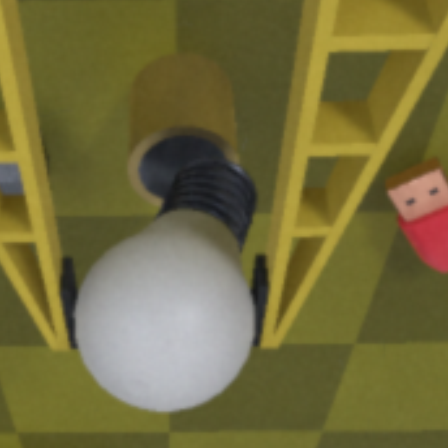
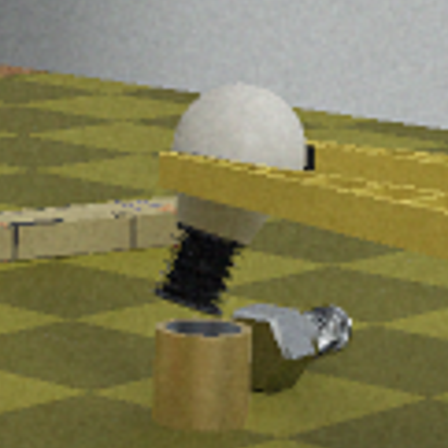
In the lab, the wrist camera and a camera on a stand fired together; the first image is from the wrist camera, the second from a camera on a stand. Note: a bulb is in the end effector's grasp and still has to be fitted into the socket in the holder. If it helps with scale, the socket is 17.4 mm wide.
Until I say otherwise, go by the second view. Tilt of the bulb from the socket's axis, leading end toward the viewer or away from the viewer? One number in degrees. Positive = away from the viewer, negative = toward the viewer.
-8
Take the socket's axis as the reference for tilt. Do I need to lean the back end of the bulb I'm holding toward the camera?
Yes.
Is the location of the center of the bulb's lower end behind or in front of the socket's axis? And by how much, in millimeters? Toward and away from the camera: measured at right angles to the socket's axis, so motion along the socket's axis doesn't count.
in front, 5 mm
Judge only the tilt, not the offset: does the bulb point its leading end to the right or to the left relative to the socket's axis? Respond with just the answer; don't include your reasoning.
left
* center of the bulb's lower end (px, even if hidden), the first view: (215, 192)
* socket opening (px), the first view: (183, 170)
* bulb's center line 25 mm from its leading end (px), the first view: (181, 278)
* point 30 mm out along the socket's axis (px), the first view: (187, 292)
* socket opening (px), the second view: (204, 327)
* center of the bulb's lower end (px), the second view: (187, 305)
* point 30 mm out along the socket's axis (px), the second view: (209, 194)
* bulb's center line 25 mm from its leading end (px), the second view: (223, 197)
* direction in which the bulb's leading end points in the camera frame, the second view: [-0.32, 0.94, 0.13]
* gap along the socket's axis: 6 mm
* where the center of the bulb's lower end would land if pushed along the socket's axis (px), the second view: (186, 331)
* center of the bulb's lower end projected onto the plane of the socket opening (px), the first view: (214, 170)
